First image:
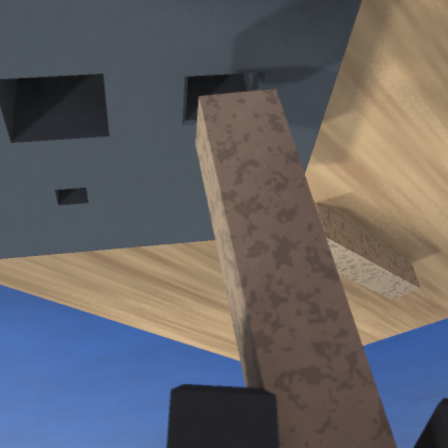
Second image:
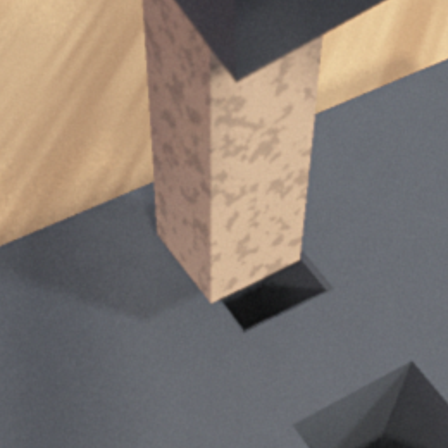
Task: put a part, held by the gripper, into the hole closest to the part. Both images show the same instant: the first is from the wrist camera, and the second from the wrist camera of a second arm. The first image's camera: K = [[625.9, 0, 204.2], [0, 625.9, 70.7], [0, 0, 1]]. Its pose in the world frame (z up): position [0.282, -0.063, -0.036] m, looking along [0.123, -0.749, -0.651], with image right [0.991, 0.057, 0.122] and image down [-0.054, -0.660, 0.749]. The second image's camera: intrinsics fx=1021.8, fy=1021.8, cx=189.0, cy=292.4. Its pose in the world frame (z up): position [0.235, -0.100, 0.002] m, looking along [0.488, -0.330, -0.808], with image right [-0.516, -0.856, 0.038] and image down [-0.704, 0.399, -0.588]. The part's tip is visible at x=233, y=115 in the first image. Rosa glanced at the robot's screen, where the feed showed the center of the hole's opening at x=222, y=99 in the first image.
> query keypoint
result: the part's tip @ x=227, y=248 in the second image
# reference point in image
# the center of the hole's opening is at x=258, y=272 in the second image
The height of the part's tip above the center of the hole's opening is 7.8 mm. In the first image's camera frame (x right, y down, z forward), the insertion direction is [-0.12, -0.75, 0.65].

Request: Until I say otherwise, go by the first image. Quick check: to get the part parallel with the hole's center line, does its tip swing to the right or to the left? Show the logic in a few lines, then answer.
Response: Tip at x=233, y=115
30 mm back along its center line: x=277, y=277
If it were straight, that would be at x=265, y=281
The difference has a component of 11.9 px to the right
At about 6.98 px/mm, that's 11.9 / 6.98 = 1.7 mm
Its tail end leans asin(1.7 / 30) = 3° that way, so its tip points to the left
Answer: right
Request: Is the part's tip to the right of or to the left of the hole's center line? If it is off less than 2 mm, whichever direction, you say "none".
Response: none
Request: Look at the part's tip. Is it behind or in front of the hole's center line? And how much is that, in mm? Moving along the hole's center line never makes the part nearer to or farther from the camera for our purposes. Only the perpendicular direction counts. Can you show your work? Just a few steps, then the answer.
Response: The first image: tip at x=233, y=115, hole at x=222, y=99
The second image: tip at x=227, y=248, hole at x=258, y=272
Let g be the gap along the axis, d the offset away from the first image's camera, and s the offset to the right in the first image
s ≈ 1.5 mm
In the first image it looks 3.1 mm out along the axis: 0.79 g + 0.61 d - 0.01 s = 3.1
In the second image it looks -4.4 mm across the axis (right is positive): 0.62 d - 0.78 s = -4.4
Solving: g = 8.0 mm, d = -5.2 mm
Answer: 5.2 mm in front
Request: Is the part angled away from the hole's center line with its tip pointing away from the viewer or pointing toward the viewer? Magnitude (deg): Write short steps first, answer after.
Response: If it were straight, the part would be seen about 54° from end-on
It's seen about 53° from end-on
Its tail end leans 54 - 53 = 1° toward the viewer, so its tip points away from the viewer
Answer: 1 degree away
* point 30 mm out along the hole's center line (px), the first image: x=248, y=247
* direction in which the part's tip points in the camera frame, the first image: [-0.17, -0.72, 0.67]
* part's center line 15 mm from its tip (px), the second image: x=229, y=166
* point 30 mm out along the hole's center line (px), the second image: x=283, y=110
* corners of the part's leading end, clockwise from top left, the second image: x=161, y=237, x=241, y=199, x=294, y=260, x=212, y=301
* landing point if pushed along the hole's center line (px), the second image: x=223, y=285
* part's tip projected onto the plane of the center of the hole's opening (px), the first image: x=227, y=81
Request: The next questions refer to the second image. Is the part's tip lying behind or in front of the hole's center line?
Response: in front
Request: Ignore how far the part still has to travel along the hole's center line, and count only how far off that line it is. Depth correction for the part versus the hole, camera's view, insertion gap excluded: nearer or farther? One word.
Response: farther
